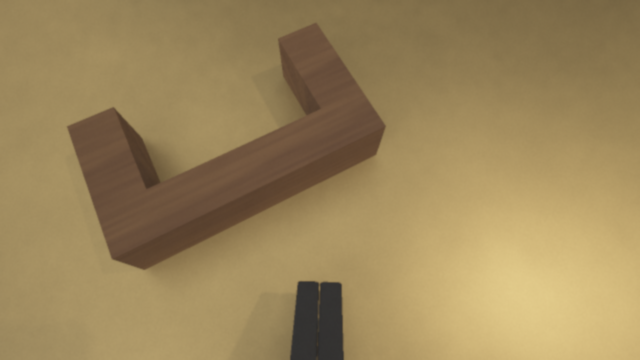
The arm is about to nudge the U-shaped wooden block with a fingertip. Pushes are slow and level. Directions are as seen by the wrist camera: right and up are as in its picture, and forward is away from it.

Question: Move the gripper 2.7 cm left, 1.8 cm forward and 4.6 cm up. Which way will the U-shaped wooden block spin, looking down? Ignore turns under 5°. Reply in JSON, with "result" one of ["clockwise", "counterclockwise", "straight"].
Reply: {"result": "straight"}
